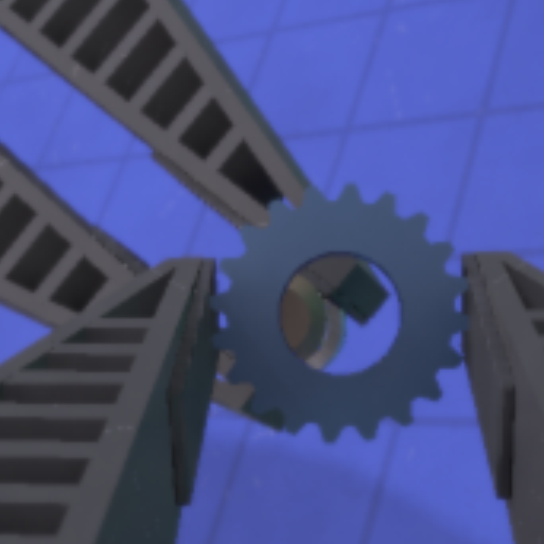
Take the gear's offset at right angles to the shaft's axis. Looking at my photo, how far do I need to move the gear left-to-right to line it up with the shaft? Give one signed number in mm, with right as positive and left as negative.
-8 mm
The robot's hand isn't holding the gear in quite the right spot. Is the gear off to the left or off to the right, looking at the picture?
It's off to the right.
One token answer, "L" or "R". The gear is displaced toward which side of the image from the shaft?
R
